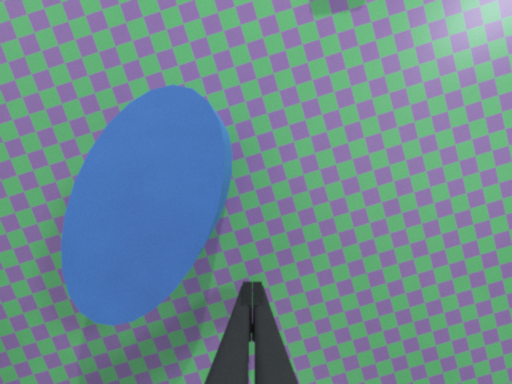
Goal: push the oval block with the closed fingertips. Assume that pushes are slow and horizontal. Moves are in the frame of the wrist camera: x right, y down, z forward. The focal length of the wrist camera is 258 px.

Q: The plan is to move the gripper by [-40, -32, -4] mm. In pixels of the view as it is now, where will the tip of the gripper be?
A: [175, 239]

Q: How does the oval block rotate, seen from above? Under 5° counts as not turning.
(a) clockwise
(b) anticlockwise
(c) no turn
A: a

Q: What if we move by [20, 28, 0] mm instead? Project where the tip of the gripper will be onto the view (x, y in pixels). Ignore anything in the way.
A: [289, 349]
